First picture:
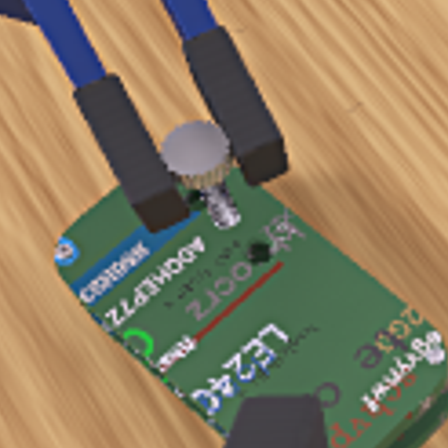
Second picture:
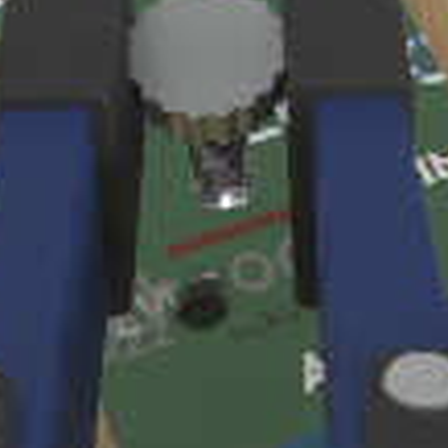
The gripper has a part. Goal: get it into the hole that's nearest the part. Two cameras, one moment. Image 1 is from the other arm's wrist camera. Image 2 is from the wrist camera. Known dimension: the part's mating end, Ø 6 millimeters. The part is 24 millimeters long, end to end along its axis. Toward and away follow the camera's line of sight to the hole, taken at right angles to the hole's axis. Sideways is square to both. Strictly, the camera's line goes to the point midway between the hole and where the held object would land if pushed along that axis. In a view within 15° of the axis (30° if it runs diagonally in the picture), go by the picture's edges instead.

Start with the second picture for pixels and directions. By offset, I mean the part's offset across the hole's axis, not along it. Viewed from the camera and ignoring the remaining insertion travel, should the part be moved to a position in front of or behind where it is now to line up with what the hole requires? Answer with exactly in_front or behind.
in_front
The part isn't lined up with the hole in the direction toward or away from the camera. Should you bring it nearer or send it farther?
Nearer
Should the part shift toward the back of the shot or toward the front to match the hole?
Toward the front
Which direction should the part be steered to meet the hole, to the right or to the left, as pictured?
It should be steered to the left.
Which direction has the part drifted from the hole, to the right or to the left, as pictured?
It has drifted to the right.
